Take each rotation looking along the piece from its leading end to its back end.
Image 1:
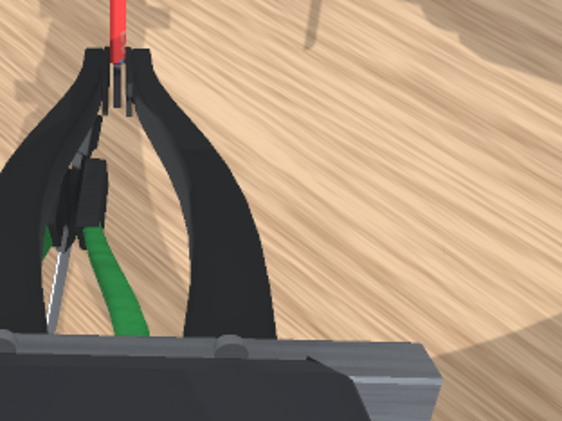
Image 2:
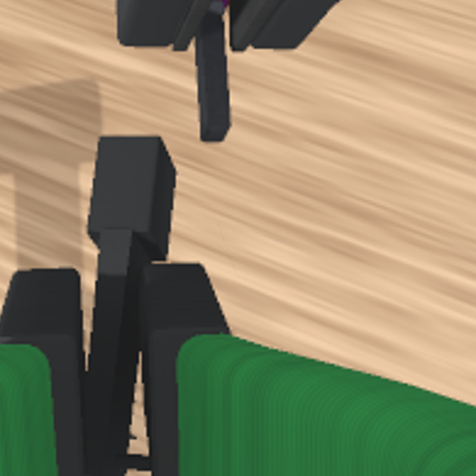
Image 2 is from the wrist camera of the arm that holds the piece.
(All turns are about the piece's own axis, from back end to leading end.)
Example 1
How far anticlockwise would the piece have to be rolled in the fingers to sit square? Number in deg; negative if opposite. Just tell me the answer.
+14
